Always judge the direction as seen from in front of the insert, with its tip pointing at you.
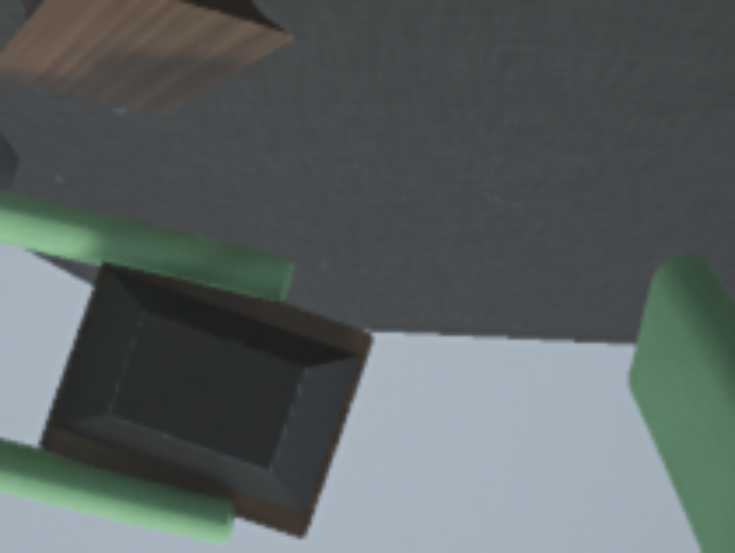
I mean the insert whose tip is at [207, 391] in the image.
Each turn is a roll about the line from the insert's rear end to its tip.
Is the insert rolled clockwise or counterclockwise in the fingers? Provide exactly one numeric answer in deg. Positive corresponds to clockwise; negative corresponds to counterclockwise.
6

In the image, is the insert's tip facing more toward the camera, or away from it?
Toward
